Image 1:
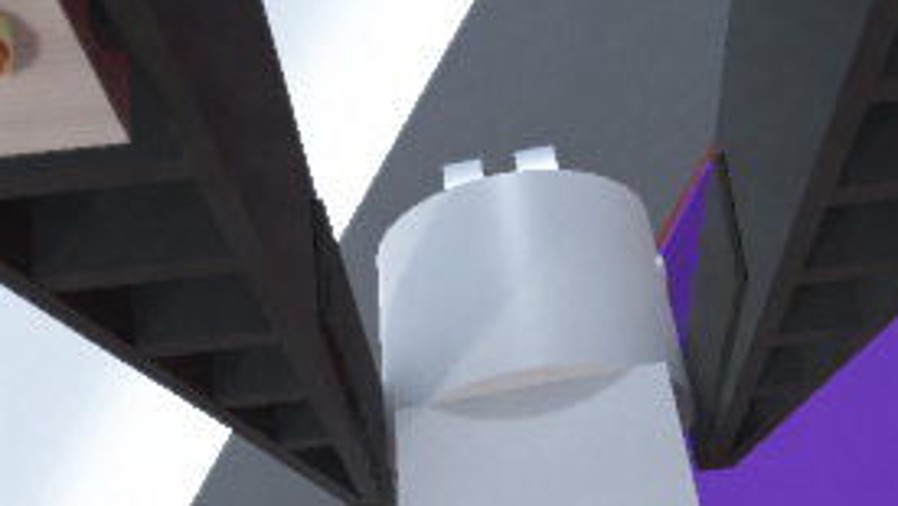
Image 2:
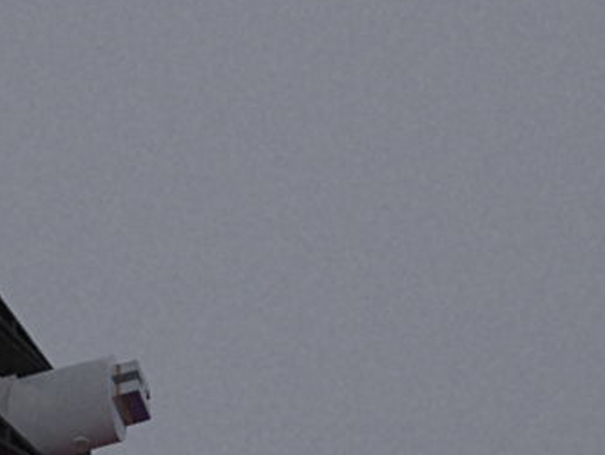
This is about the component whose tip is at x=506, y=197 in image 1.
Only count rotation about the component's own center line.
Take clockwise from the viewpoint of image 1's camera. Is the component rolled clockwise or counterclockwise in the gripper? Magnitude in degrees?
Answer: Counterclockwise, 5.1 degrees
